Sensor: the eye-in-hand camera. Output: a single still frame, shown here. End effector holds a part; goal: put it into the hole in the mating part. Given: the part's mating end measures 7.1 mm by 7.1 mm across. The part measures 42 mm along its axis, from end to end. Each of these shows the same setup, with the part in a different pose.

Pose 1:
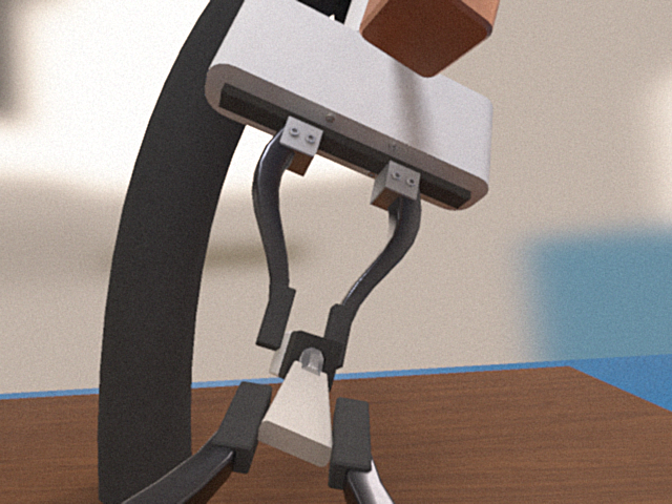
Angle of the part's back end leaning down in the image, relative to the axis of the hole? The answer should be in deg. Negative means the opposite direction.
27

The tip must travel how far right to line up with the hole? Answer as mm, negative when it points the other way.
1

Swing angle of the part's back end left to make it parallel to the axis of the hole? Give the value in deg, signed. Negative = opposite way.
-18

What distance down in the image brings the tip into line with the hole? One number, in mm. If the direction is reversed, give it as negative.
1

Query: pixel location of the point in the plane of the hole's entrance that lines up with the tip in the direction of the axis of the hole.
(310,357)

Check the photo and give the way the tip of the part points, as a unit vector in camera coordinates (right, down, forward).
[0.04, -0.25, 0.97]

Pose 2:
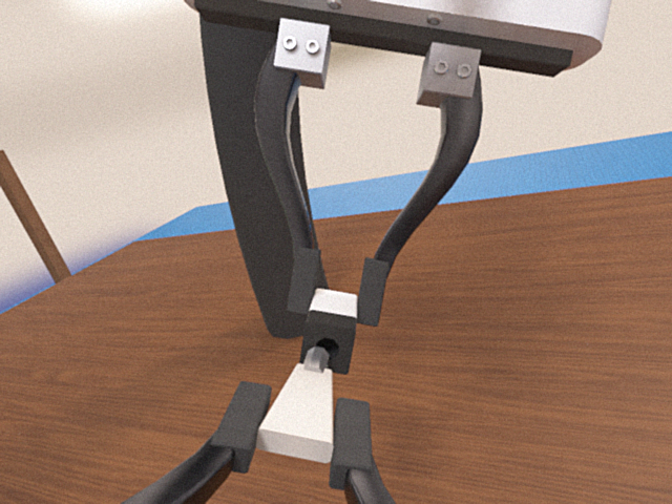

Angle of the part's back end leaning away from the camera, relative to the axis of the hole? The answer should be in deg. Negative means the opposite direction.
1

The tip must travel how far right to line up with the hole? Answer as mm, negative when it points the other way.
2

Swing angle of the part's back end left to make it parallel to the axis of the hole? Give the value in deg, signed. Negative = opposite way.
-2

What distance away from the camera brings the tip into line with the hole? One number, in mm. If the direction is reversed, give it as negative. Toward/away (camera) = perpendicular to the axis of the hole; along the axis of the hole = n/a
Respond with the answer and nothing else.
-3

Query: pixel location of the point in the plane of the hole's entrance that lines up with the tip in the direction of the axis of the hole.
(318,354)

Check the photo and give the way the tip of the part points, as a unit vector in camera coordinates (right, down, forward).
[0.10, -0.27, 0.96]

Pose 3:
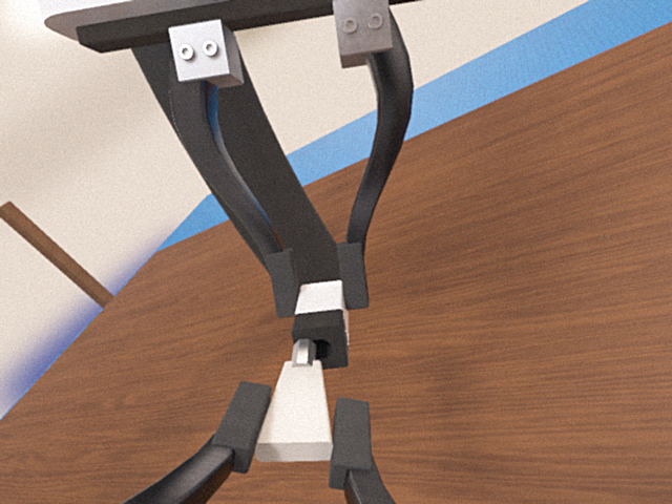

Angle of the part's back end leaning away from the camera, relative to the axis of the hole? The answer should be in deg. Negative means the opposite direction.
0

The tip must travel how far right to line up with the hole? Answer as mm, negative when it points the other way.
5

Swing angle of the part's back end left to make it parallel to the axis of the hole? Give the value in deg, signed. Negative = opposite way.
2

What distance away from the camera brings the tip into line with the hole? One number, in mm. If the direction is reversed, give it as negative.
0

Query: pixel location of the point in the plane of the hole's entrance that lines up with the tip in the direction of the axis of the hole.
(305,346)

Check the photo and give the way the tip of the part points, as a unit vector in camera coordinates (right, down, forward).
[-0.01, -0.39, 0.92]

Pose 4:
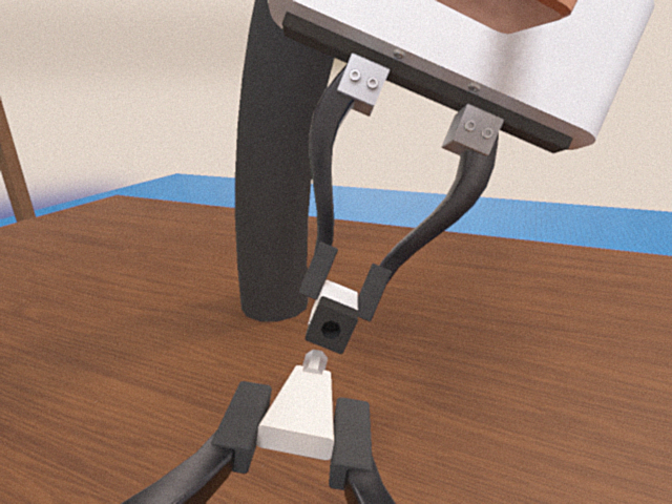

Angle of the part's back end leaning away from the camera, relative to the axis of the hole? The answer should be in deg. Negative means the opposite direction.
-1

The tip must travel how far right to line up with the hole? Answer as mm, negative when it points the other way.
4

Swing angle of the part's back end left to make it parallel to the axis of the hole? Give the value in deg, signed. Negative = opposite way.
-2

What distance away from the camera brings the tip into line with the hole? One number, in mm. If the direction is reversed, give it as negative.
2

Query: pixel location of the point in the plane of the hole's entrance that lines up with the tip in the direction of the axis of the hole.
(323,323)

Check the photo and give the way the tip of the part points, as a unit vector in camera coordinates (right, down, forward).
[0.08, -0.23, 0.97]

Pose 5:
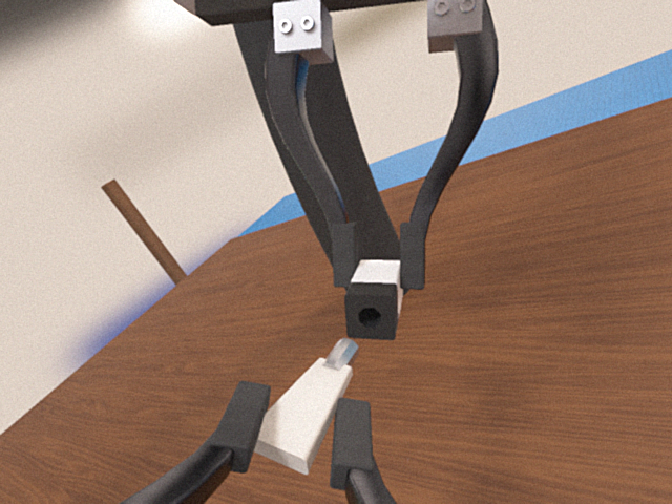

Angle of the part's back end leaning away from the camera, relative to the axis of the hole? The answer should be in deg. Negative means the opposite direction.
13

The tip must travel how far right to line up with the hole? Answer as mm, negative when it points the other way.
3

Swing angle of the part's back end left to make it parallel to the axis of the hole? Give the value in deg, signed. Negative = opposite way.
-12

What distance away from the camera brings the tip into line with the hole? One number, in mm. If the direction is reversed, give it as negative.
-5

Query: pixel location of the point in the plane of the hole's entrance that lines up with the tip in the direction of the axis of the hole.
(356,327)

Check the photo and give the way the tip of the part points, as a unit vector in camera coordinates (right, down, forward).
[0.46, -0.46, 0.76]

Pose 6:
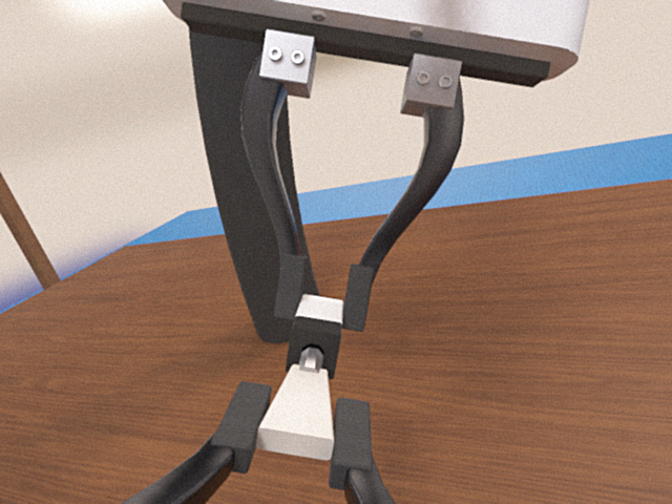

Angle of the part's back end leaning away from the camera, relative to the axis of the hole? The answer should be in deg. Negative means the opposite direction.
0

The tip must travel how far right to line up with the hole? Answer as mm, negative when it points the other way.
0

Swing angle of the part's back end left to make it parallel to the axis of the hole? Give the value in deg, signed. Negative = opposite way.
0

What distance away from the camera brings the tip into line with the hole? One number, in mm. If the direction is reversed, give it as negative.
0

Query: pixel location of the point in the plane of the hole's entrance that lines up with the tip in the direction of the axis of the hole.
(312,354)

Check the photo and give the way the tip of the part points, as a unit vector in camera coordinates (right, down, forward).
[0.04, -0.25, 0.97]

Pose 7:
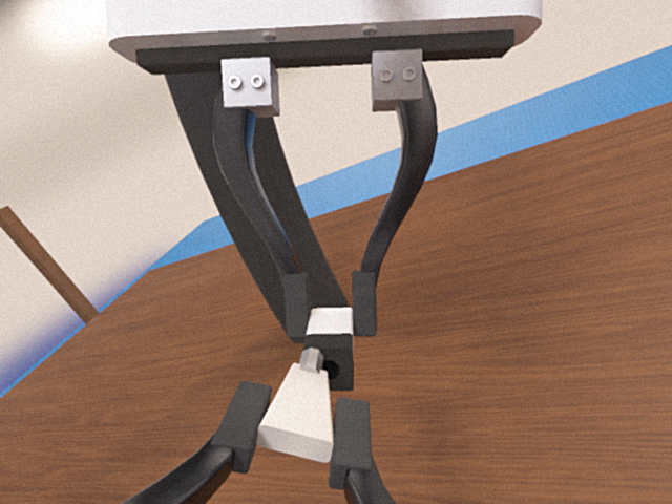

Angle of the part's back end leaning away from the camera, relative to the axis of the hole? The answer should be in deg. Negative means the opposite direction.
-3

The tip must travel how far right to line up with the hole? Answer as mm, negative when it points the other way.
6

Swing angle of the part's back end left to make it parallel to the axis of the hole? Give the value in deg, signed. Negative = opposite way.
-1

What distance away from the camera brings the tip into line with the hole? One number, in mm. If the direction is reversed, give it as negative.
6

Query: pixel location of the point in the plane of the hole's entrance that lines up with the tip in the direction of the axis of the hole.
(312,352)

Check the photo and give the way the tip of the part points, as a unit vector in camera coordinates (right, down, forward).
[0.04, -0.25, 0.97]

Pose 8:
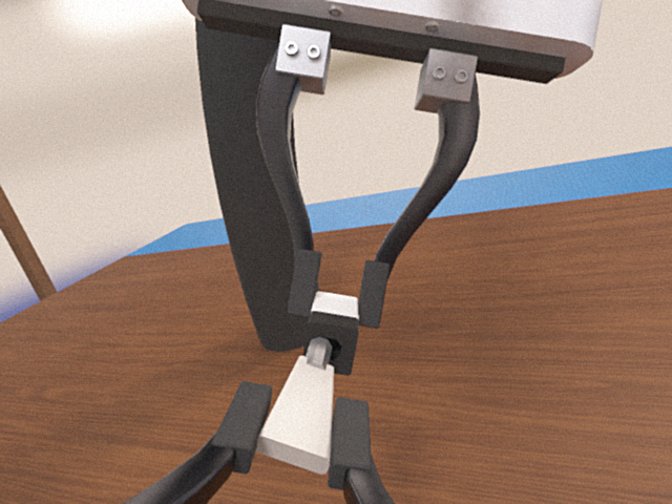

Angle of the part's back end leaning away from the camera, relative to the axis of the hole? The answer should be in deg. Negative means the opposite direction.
13

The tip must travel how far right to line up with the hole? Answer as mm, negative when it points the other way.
3

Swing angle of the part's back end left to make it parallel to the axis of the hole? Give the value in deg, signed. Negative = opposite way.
-3

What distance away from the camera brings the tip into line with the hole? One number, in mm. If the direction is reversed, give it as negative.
1

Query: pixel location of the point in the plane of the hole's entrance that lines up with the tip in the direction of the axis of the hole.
(320,344)

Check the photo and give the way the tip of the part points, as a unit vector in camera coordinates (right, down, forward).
[0.13, -0.43, 0.89]
